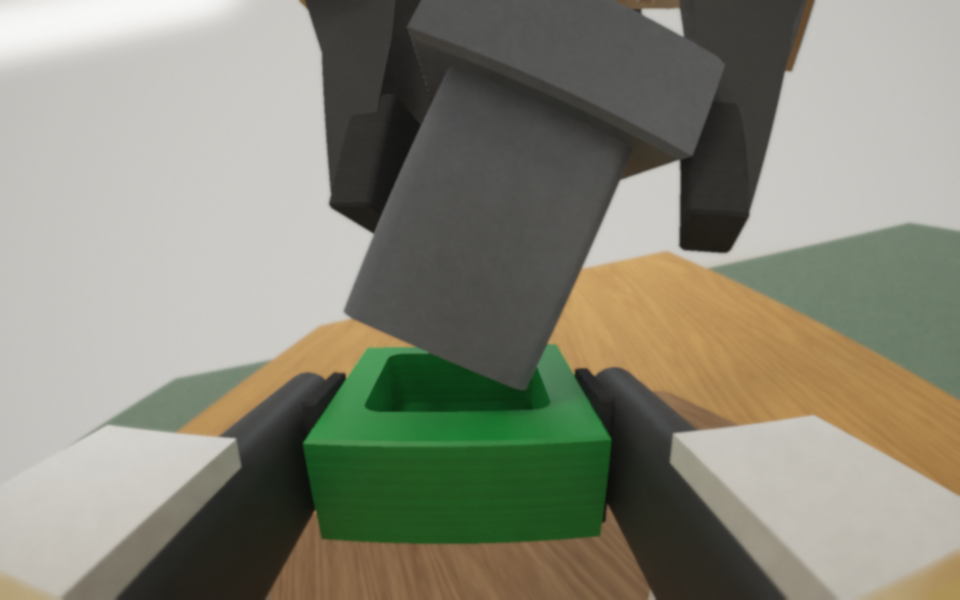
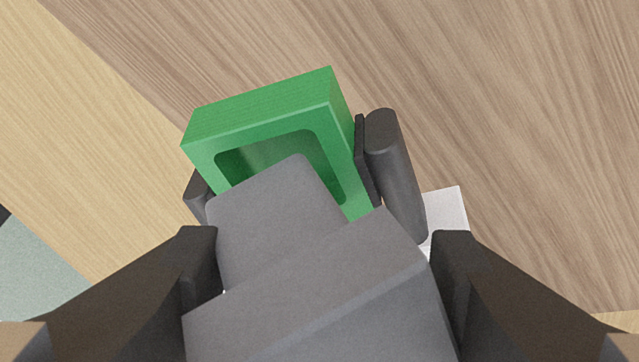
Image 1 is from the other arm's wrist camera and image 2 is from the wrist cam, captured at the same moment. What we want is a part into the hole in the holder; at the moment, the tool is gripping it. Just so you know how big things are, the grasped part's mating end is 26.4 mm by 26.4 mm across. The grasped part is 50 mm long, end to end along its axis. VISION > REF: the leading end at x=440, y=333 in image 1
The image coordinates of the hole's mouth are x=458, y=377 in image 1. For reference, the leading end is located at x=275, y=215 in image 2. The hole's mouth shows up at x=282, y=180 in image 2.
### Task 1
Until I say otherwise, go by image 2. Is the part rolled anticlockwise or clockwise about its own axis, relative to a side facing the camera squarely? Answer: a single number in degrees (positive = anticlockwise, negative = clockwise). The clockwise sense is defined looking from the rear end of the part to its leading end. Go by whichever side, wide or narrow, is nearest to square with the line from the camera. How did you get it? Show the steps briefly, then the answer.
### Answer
Across its leading end, its midline runs from x=227, y=241 to x=322, y=190
Square to the camera, that would run from x=225, y=238 to x=323, y=193
So it's rolled about 5° anticlockwise
Answer: +5
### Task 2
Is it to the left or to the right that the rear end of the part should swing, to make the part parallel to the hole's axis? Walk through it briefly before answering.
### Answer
Leading end at x=275, y=215
30 mm back along its center line: x=314, y=301
If it were straight, that would be at x=258, y=328
The difference has a component of 50.2 px to the right
At about 5.06 px/mm, that's 50.2 / 5.06 = 9.9 mm
Its rear end leans asin(9.9 / 30) = 19° that way, so its leading end points to the left
Answer: Left
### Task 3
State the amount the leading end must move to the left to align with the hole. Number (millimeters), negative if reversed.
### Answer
-0.4
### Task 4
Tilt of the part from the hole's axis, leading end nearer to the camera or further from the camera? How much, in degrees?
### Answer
16 deg further
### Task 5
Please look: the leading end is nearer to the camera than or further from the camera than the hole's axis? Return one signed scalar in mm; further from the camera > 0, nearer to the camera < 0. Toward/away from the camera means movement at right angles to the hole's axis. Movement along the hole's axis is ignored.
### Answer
+4.2
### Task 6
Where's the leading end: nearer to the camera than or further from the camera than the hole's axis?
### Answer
Further
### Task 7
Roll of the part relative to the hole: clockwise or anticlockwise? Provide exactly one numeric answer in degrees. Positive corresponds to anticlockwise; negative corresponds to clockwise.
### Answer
-1
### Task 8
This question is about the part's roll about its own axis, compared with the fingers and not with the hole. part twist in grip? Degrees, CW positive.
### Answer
-22°
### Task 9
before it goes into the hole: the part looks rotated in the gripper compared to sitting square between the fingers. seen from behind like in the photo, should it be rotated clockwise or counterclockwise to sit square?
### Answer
clockwise
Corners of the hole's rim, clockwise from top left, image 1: x=390, y=353, x=531, y=351, x=553, y=408, x=360, y=411
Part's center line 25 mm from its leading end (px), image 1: x=506, y=181
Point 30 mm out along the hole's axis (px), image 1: x=454, y=190
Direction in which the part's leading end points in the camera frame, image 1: [-0.40, 0.91, 0.12]
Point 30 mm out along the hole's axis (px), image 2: x=267, y=280
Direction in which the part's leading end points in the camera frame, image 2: [-0.33, -0.49, 0.80]
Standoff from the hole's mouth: 8.5 mm
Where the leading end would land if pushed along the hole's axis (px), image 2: x=278, y=191
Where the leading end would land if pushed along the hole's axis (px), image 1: x=442, y=385
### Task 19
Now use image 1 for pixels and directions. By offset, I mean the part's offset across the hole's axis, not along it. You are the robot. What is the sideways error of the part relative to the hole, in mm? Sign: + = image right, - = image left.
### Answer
-2.7 mm
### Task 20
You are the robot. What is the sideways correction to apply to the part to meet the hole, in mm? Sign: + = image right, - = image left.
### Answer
+2.7 mm
